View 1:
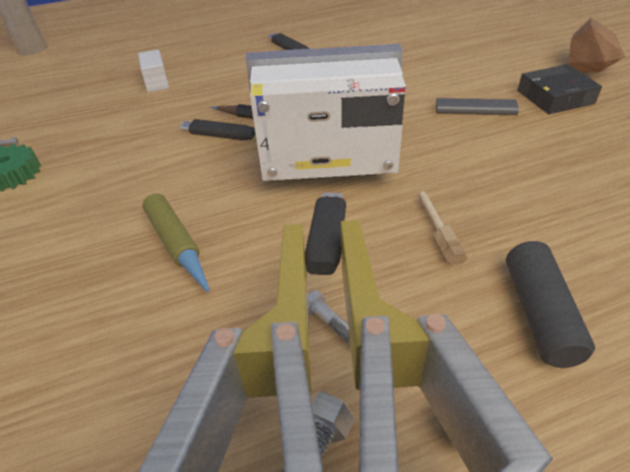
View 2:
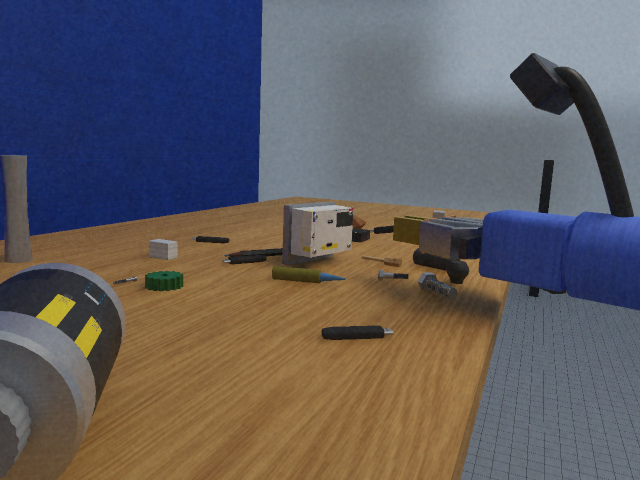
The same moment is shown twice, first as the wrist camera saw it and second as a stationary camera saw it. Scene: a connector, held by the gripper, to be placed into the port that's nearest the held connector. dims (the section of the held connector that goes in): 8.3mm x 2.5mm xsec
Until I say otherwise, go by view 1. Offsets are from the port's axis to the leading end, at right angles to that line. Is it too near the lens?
No
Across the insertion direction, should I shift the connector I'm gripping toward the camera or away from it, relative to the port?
I should shift it toward the camera.
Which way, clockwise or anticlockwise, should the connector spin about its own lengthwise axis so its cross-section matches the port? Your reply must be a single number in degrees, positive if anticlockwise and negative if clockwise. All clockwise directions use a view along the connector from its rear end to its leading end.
0
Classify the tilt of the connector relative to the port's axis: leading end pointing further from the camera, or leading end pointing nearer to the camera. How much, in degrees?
Further, 13 deg
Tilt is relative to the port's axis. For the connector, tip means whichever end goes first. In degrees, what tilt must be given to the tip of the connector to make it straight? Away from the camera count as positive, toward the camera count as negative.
-13°
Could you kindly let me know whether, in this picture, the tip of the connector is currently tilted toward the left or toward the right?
The tip is tilted toward the right.
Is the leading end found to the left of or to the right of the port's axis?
Right
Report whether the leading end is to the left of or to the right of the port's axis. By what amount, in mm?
Right, 2 mm
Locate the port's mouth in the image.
(318, 116)
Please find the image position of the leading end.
(332, 195)
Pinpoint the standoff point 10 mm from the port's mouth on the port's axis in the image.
(319, 128)
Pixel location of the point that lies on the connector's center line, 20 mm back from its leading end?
(328, 221)
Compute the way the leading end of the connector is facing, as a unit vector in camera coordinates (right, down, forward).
[0.10, -0.52, 0.85]
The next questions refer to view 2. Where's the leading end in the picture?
(372, 230)
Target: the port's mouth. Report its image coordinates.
(330, 221)
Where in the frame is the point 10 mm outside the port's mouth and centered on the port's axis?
(337, 222)
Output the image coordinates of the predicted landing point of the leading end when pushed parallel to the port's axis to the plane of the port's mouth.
(331, 224)
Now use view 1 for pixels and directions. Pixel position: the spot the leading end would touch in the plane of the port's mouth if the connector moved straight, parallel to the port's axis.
(324, 121)
